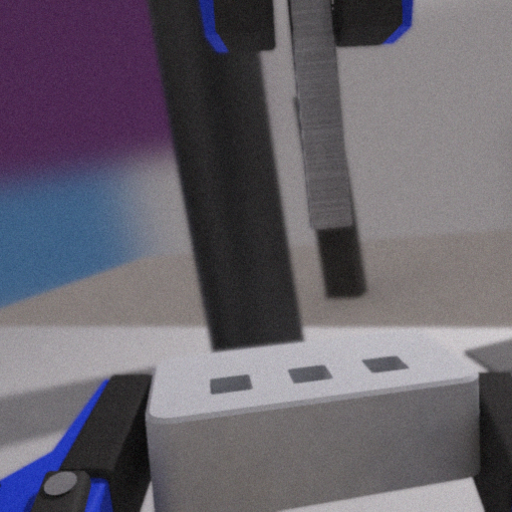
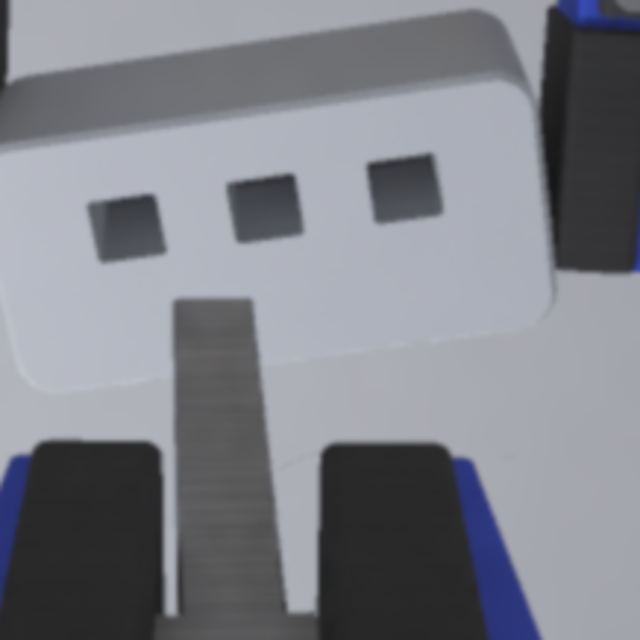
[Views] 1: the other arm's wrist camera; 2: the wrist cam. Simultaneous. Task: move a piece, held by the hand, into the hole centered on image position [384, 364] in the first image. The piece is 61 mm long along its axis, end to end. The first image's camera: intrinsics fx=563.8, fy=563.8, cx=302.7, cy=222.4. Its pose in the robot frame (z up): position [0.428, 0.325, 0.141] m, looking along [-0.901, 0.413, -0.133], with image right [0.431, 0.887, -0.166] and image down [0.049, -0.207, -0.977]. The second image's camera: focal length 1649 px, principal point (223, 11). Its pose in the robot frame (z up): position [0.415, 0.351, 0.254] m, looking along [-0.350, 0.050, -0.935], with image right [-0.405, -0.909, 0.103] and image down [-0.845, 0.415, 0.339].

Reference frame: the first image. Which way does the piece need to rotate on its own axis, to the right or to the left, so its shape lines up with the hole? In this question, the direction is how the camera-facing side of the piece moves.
right
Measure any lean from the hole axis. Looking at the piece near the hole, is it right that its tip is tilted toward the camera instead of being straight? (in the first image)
No
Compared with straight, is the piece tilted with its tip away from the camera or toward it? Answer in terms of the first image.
It's tilted with its tip away from the camera.
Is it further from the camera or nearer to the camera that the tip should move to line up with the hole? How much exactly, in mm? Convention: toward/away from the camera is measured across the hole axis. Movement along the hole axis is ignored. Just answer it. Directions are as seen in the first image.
further, 6 mm
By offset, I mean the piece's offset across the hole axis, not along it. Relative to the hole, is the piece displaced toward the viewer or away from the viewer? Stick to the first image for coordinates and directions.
Toward the viewer
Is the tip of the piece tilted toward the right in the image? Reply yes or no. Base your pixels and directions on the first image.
yes
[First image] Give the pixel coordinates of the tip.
(330, 224)
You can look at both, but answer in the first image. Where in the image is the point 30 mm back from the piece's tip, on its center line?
(313, 52)
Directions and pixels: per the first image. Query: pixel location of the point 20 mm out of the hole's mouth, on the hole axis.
(380, 262)
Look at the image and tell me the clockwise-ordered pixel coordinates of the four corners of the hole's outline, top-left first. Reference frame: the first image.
(360, 359), (396, 355), (410, 368), (372, 373)
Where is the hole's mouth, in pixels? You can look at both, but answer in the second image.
(127, 228)
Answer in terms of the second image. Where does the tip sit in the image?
(212, 333)
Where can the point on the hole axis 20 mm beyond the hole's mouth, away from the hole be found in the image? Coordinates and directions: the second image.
(113, 330)
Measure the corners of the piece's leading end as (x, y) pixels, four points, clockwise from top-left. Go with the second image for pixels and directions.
(171, 298), (253, 297), (253, 368), (172, 370)
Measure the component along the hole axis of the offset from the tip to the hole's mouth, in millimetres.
28 mm
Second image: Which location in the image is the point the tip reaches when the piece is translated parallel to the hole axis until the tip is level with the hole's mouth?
(216, 188)
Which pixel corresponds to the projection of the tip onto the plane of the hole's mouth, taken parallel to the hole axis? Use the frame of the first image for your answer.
(338, 376)
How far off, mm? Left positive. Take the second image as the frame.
-9 mm
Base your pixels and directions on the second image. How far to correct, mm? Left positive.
9 mm
